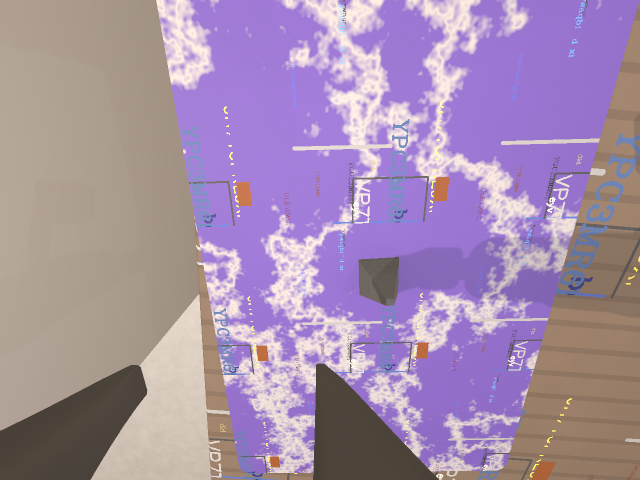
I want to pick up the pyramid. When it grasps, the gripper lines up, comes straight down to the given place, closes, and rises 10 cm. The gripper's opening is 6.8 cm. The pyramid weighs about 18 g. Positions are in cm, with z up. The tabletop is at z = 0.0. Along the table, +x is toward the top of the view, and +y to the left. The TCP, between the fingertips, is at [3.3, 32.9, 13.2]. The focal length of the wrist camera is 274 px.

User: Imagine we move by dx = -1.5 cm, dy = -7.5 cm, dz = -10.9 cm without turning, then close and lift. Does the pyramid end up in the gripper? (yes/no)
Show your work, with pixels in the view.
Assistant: Open fingertips: [327, 283] and [413, 282]
Their height above the table: 2.3 cm
Way in: clear.
The fingers overlap it by 1.9 cm from their tips.
Width at the pads: 1.8 cm
Once gripped, the pads press on it about 20° from head-on.
Weight: about 18 g
Center of mass: [381, 283], 0.4 cm horizontally from the middle of where it's gripped
The pads can hold that.
Answer: yes

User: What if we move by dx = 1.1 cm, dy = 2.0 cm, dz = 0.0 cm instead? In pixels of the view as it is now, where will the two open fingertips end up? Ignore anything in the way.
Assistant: [84, 355] and [262, 354]
